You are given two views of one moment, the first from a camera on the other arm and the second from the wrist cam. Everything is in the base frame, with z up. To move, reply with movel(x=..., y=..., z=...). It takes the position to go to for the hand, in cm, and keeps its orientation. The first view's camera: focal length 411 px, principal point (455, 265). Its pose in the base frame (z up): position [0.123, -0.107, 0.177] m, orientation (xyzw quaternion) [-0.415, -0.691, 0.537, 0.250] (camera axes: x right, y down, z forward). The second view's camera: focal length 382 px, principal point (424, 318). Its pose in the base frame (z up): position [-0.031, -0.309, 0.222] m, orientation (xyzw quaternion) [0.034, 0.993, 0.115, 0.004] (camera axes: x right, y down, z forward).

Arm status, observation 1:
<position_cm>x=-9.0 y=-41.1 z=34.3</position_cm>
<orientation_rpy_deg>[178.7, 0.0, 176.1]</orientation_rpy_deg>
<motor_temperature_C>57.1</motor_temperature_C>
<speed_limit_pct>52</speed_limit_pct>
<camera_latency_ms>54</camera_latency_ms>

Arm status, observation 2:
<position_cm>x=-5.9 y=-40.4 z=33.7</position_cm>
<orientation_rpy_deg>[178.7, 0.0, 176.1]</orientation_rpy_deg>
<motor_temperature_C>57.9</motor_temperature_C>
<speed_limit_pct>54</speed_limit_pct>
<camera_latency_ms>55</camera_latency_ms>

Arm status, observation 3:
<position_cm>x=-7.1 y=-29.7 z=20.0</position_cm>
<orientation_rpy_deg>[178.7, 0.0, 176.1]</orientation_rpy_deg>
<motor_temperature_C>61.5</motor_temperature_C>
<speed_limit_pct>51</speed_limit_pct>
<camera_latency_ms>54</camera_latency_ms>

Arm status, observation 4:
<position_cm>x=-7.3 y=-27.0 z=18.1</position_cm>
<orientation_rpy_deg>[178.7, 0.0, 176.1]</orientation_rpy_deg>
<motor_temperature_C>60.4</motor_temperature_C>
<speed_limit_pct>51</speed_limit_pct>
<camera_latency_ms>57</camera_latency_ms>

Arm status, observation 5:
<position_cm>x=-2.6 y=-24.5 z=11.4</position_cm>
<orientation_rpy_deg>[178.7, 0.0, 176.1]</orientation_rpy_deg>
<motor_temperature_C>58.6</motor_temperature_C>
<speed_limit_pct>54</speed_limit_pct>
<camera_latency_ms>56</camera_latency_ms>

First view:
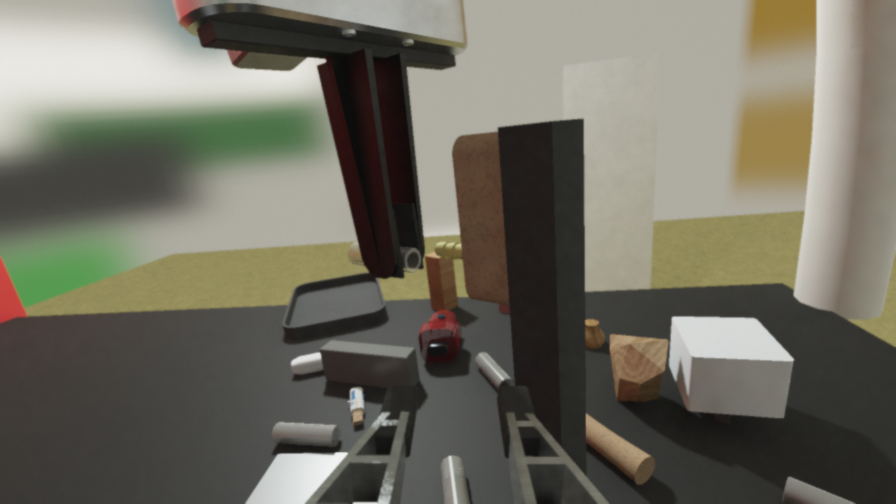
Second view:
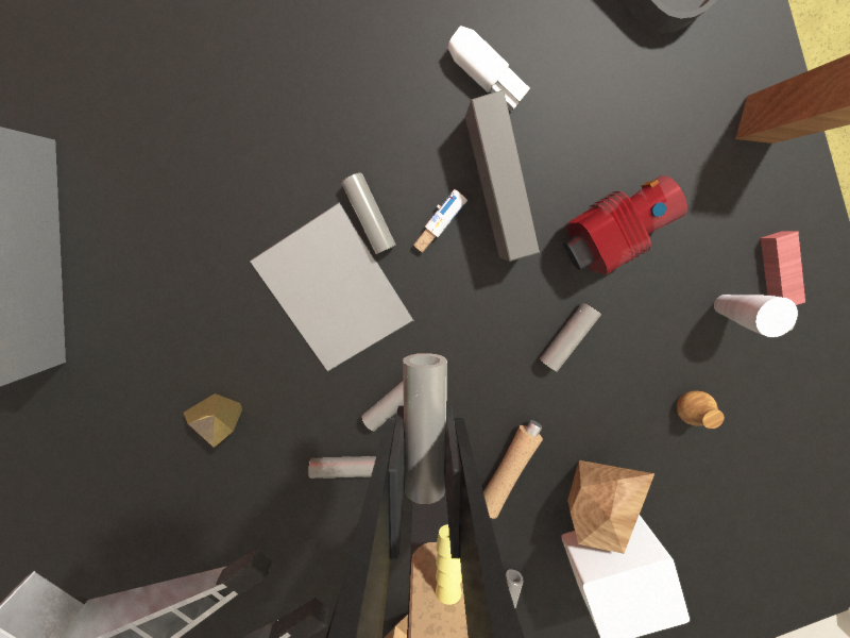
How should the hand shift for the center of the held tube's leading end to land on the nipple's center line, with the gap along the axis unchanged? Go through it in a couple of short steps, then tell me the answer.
Now at x=-2.6 y=-24.5 z=11.4
Move by x=-0.7 y=0.0 z=0.4
x: -2.6 - 0.7 = -3.3
y: -24.5 + 0.0 = -24.5
z: 11.4 + 0.4 = 11.8
=> movel(x=-3.3, y=-24.5, z=11.8)

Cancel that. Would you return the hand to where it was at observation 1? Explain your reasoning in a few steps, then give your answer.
Now at x=-2.6 y=-24.5 z=11.4
Move by x=-6.4 y=-16.6 z=22.9
x: -2.6 - 6.4 = -9.0
y: -24.5 - 16.6 = -41.1
z: 11.4 + 22.9 = 34.3
=> movel(x=-9.0, y=-41.1, z=34.3)

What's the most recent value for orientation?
[178.7, 0.0, 176.1]
